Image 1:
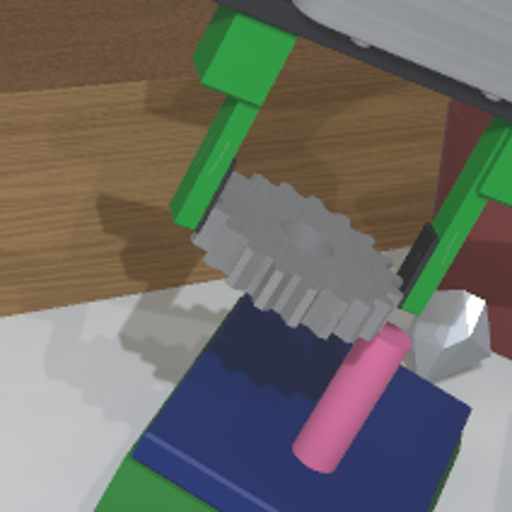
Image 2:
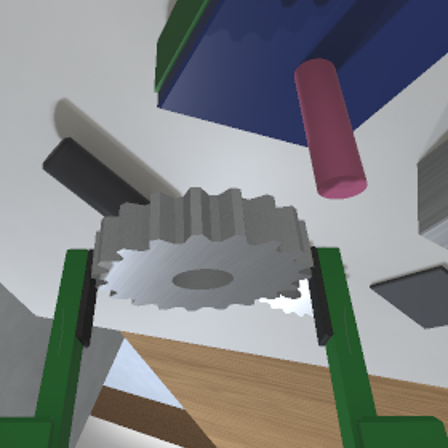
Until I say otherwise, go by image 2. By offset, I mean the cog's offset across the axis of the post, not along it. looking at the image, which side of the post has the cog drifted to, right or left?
left
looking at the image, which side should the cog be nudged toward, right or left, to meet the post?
right
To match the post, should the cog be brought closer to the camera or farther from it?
Closer
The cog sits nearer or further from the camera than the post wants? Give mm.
Further, 2.5 mm.
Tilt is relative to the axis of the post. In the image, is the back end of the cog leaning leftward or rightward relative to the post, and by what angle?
Rightward, 2°
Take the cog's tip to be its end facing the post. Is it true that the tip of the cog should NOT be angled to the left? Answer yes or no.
yes
